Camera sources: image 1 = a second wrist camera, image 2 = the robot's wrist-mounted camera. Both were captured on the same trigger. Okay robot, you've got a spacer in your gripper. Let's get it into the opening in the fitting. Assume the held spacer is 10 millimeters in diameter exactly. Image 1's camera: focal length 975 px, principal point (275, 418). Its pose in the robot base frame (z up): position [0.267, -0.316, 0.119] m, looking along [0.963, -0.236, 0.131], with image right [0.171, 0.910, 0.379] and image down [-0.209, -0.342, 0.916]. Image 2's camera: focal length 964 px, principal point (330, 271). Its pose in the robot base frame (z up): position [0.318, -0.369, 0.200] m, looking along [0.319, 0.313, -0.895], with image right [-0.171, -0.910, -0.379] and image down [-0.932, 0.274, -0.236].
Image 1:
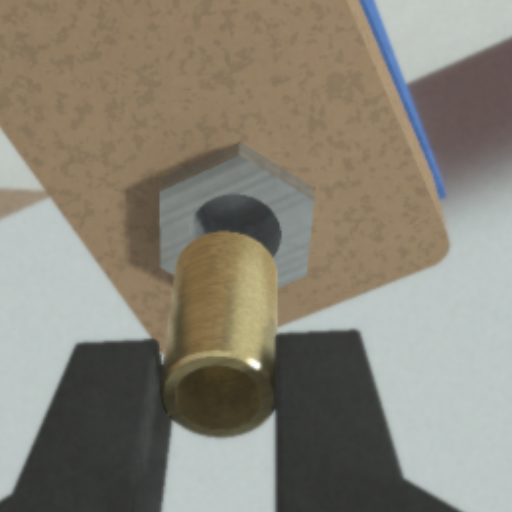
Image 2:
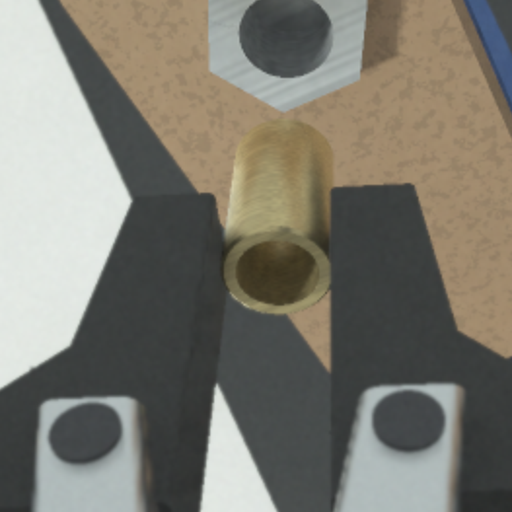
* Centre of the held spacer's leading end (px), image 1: (226, 275)
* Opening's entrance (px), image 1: (235, 235)
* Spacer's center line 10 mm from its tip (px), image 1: (222, 340)
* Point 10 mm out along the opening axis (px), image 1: (232, 285)
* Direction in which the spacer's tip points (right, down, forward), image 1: [0.00, -0.69, 0.72]
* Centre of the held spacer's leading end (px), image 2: (284, 161)
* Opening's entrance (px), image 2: (286, 36)
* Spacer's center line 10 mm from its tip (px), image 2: (280, 220)
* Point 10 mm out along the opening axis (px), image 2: (282, 83)
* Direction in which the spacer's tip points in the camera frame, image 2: [0.00, -0.64, 0.77]
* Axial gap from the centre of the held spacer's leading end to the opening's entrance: 16.3 mm
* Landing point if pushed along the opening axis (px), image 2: (289, 78)
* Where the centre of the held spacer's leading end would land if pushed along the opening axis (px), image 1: (231, 193)

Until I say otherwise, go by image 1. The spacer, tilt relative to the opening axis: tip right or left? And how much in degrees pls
0 degrees

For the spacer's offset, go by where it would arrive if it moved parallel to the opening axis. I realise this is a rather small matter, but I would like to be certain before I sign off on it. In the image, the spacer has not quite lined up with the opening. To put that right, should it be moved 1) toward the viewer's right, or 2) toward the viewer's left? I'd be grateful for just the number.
1

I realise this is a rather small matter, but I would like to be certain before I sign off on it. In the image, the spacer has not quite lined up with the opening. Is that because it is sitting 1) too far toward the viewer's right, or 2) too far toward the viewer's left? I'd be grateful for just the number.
2

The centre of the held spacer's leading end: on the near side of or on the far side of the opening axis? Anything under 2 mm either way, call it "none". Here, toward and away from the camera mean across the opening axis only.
Near side

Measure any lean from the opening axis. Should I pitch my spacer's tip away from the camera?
Yes.

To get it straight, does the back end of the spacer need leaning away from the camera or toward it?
Toward the camera

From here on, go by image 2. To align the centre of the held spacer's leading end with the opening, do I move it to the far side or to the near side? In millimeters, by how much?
5.3 mm to the near side

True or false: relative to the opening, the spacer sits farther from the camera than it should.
True
